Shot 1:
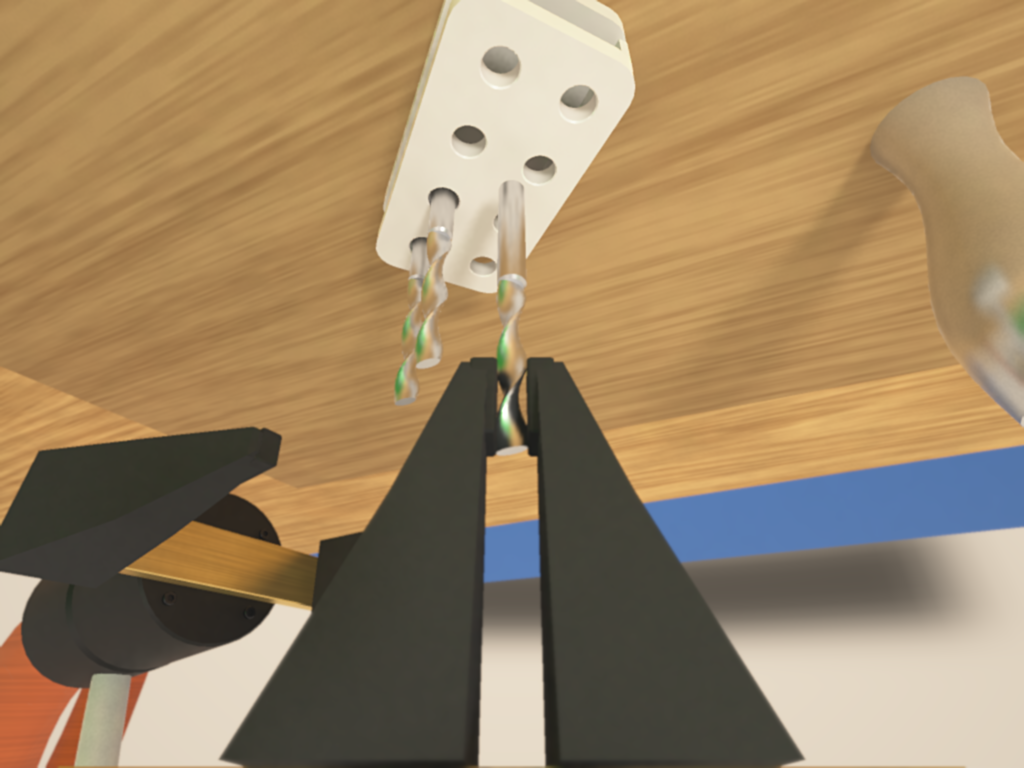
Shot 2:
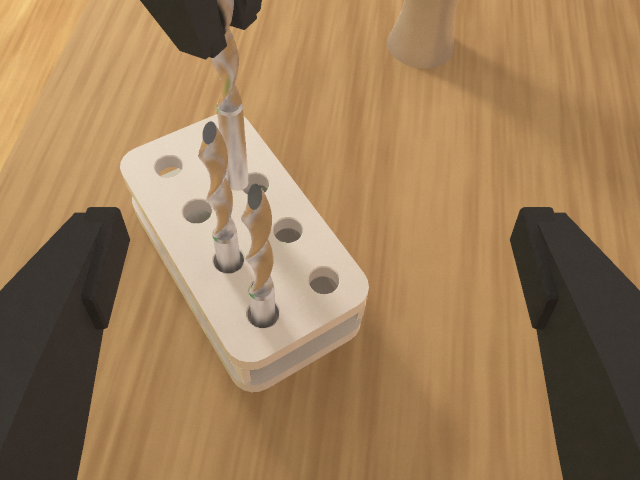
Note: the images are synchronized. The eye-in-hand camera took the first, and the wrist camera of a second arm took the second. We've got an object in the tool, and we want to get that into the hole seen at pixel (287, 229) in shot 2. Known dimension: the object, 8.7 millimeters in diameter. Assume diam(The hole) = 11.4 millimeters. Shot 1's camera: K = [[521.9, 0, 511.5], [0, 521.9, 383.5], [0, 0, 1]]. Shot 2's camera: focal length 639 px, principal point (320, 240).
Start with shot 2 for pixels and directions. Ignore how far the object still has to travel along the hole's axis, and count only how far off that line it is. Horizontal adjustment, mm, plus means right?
18.3 mm
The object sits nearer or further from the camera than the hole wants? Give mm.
Further, 16.0 mm.
